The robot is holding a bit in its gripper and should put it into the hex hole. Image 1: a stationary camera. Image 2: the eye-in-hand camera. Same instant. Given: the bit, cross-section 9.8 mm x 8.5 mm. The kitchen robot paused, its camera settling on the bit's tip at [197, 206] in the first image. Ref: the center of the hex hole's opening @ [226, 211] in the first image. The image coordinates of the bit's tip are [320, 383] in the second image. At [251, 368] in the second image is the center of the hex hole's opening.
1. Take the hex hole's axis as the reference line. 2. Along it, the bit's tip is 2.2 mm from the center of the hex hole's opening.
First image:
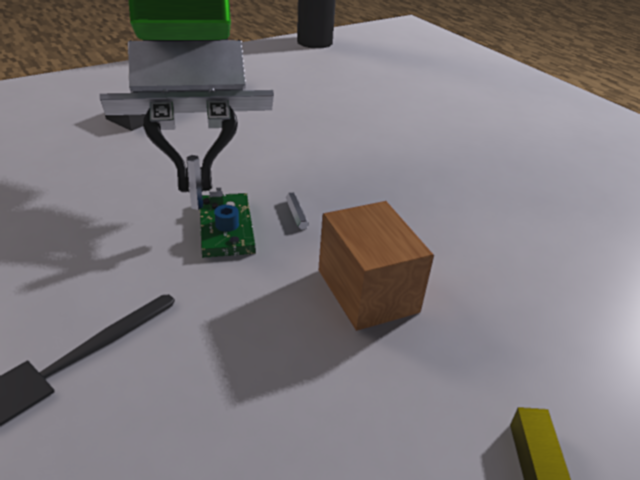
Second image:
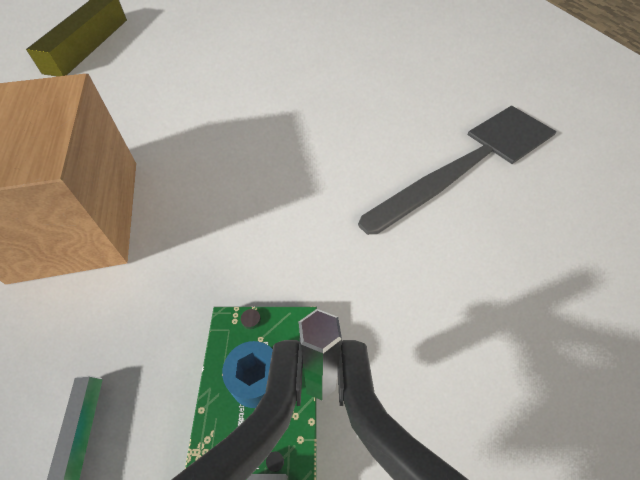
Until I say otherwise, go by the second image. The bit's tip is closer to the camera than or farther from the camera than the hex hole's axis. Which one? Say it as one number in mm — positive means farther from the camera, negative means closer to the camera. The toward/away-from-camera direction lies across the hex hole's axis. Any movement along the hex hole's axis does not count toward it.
-11.5
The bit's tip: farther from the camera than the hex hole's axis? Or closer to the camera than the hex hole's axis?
Closer
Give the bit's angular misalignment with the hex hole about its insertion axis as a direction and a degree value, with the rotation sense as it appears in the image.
anticlockwise 8 deg
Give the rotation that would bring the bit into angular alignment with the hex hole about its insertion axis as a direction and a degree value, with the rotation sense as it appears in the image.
clockwise 8 deg
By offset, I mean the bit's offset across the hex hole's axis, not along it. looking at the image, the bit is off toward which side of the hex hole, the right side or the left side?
the right side
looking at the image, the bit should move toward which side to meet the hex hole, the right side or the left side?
the left side
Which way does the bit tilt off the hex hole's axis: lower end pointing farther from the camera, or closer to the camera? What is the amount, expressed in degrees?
0°
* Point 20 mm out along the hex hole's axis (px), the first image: [225, 188]
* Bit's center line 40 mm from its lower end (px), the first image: [192, 160]
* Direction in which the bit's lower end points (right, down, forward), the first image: [-0.06, 0.79, 0.62]
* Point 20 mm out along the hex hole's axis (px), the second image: [239, 346]
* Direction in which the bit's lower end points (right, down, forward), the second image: [0.00, 0.58, 0.82]
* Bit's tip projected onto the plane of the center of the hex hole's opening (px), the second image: [320, 385]
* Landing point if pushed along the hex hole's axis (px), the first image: [197, 209]
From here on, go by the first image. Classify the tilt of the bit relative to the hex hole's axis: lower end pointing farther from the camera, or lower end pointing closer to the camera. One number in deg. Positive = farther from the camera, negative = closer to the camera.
0
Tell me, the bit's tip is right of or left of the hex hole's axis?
Left
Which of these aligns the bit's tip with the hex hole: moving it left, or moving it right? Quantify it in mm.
Right, 21.4 mm
